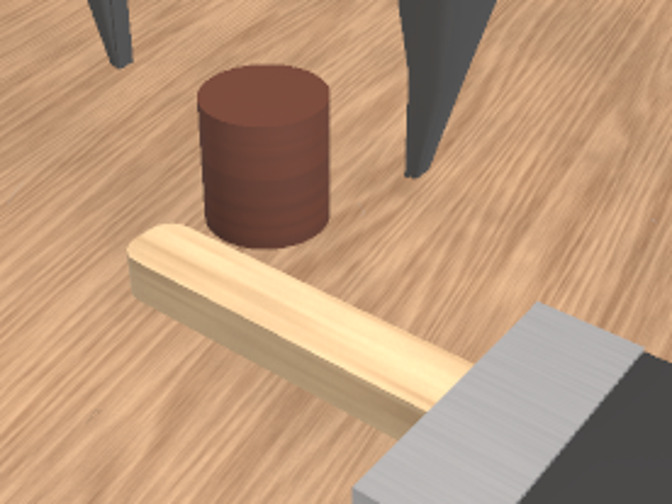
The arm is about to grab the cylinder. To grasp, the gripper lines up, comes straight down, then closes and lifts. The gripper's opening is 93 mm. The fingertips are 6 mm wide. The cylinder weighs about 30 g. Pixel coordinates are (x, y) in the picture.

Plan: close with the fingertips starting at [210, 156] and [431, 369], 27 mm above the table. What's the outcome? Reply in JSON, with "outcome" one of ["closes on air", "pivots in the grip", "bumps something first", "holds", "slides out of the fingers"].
{"outcome": "bumps something first"}
